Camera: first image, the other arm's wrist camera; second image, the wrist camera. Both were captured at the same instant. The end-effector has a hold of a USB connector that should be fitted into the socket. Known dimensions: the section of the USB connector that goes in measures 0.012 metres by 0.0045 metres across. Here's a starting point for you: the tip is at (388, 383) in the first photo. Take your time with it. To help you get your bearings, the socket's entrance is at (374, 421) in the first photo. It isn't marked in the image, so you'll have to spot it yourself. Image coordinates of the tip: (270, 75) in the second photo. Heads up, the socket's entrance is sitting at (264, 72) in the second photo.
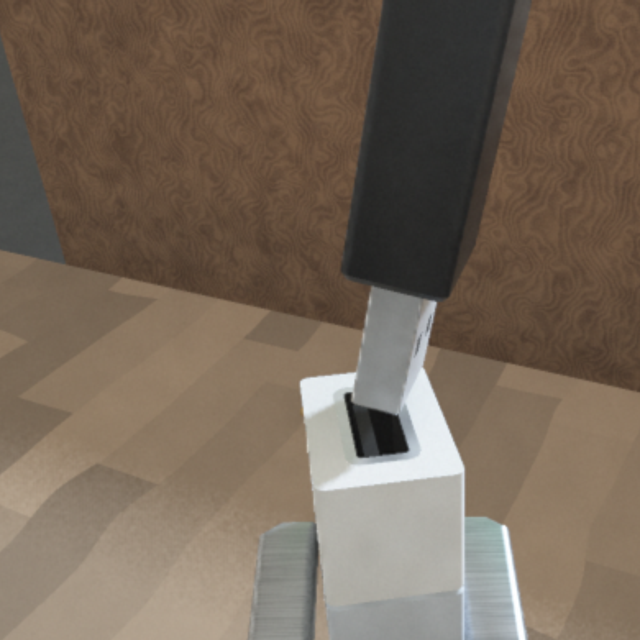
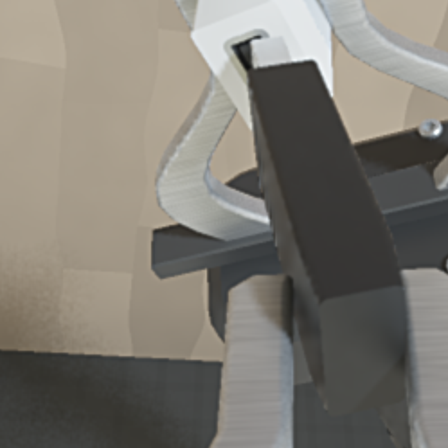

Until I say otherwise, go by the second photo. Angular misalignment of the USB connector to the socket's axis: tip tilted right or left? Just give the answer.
left
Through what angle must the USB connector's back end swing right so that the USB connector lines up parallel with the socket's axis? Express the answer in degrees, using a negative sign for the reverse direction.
-11.1
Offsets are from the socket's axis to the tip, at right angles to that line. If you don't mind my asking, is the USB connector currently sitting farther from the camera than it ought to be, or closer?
closer
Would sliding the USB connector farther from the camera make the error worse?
No
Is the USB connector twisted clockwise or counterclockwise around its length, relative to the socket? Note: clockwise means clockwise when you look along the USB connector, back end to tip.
clockwise
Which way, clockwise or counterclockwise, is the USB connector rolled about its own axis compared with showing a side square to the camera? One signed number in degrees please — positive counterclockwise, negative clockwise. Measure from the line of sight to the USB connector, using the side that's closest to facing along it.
-11.1
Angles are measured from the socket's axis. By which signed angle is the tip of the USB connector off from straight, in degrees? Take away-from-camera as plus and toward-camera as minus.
+6.8°
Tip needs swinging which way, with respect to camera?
Toward the camera.
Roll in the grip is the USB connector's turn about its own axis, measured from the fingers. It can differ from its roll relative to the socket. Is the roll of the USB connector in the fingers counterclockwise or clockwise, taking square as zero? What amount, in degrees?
0.6 degrees counterclockwise
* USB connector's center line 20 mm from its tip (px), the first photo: (430, 171)
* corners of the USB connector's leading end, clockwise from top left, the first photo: (379, 355), (423, 366), (398, 417), (349, 404)
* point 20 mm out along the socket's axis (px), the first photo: (361, 214)
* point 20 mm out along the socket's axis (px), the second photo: (258, 166)
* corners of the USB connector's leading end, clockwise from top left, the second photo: (250, 39), (283, 34), (289, 109), (258, 114)
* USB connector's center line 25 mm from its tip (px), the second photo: (306, 182)
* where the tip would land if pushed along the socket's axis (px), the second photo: (271, 62)
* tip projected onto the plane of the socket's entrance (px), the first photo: (390, 412)
